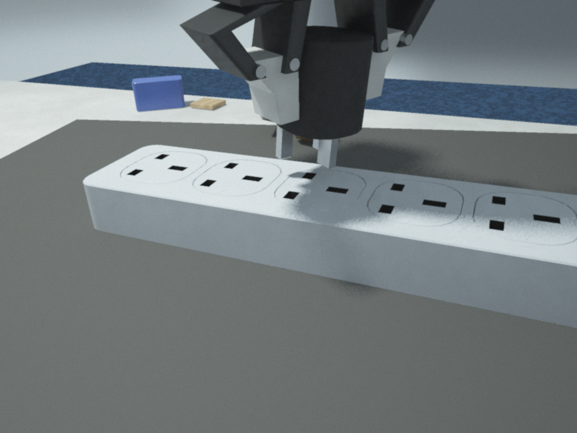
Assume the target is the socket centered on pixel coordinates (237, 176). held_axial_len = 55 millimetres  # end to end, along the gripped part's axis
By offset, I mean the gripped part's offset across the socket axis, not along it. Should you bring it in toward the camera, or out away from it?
Out away from it
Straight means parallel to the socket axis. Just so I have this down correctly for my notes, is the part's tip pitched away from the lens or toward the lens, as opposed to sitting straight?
Away
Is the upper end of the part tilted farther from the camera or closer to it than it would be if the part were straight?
closer
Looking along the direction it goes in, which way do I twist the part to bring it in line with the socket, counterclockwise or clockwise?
Twist it 30° counterclockwise.
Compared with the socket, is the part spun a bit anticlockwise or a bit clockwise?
clockwise
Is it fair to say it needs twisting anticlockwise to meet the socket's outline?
Yes
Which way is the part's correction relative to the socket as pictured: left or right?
Left
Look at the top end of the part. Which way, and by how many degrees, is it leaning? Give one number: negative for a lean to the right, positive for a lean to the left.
-5°
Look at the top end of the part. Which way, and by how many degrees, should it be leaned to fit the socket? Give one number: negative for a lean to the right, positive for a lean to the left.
+5°
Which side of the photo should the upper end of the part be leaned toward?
The left.
